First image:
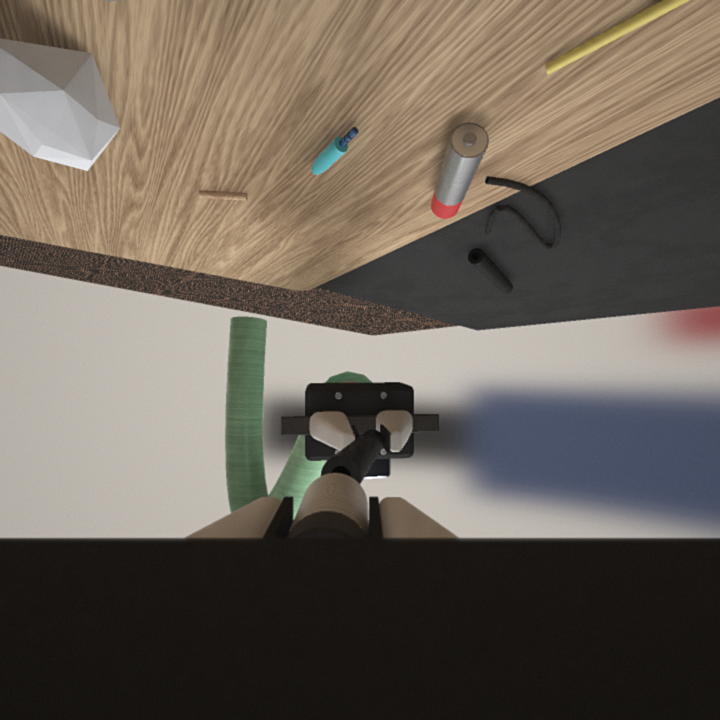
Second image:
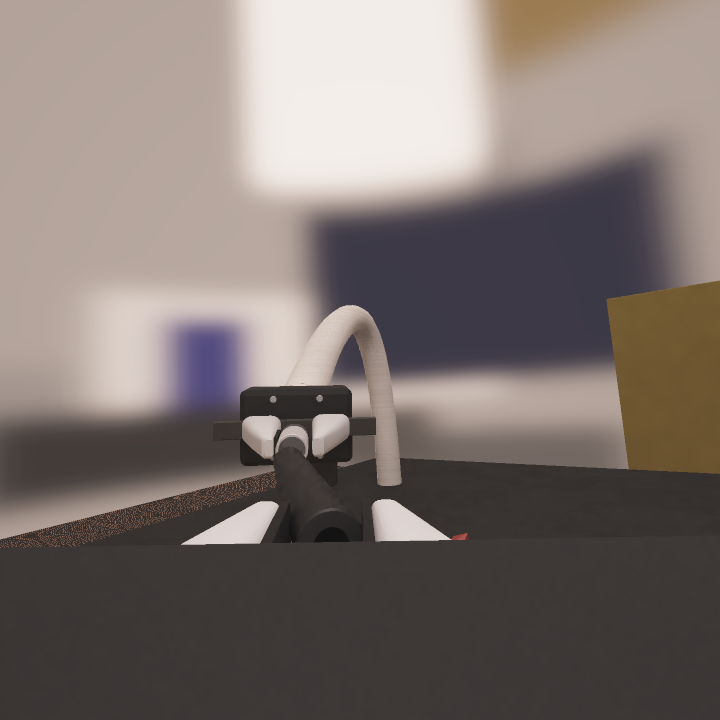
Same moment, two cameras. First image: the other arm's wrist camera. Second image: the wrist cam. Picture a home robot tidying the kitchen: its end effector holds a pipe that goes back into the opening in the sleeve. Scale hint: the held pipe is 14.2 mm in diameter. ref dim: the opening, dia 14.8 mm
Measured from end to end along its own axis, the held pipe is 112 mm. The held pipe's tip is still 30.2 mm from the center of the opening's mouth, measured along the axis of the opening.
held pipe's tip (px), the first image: [340, 476]
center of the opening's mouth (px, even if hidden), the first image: [335, 505]
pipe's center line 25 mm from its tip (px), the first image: [351, 464]
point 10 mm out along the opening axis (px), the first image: [337, 492]
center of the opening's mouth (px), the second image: [291, 450]
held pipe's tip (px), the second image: [288, 462]
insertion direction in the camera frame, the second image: [-0.13, 0.01, 0.99]
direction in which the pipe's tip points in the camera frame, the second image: [-0.25, 0.12, 0.96]
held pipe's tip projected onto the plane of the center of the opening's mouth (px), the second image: [291, 447]
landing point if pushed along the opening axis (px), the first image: [334, 511]
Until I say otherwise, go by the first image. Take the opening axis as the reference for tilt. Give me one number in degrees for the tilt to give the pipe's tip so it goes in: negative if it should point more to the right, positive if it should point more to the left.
-8°
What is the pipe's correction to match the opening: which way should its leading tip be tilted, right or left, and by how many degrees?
Right, 8 degrees
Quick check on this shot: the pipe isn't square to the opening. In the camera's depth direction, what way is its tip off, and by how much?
Toward the camera, 5°
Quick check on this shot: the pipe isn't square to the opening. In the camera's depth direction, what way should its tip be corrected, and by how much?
Away from the camera, 5°
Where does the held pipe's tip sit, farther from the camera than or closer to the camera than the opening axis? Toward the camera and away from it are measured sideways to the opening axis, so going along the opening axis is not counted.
farther
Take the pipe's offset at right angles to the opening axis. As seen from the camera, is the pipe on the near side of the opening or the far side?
far
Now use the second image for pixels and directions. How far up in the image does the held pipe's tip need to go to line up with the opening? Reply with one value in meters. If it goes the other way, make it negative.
-0.0017
